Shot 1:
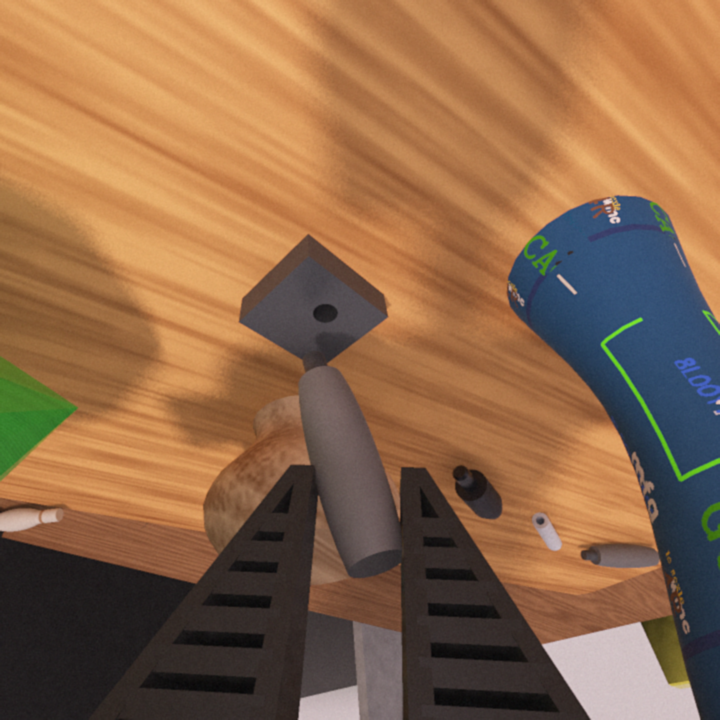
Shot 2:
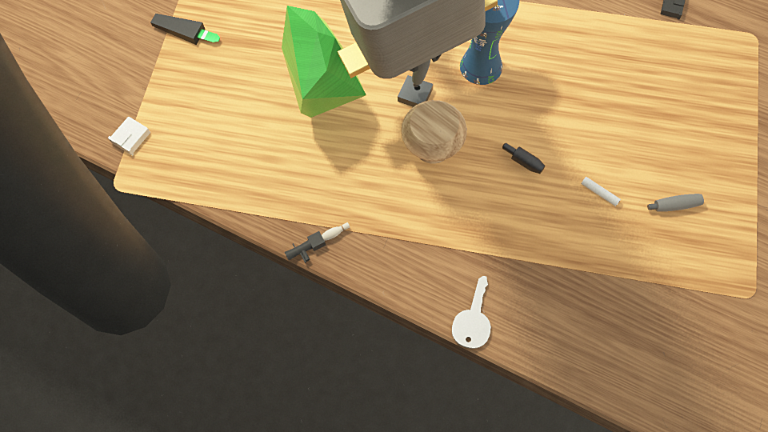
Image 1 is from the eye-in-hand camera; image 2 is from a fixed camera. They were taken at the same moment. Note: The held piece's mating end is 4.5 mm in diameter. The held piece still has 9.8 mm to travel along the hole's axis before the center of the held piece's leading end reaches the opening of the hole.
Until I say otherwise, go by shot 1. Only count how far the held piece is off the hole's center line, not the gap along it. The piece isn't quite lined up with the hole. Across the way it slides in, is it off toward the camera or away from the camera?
away

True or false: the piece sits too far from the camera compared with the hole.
True

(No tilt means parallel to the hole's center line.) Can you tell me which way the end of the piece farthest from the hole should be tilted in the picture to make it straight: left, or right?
Left

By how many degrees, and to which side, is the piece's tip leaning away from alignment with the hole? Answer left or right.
11 degrees, left
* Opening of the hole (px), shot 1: (325, 313)
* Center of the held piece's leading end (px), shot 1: (313, 358)
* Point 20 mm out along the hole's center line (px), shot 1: (329, 388)
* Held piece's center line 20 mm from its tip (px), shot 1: (339, 442)
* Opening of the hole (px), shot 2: (417, 87)
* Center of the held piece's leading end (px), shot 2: (415, 85)
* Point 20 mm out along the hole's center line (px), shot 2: (417, 73)
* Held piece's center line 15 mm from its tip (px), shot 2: (419, 73)
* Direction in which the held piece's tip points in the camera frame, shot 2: [-0.15, 0.45, 0.88]
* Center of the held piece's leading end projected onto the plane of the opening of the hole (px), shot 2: (415, 91)
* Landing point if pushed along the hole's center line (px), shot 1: (312, 324)
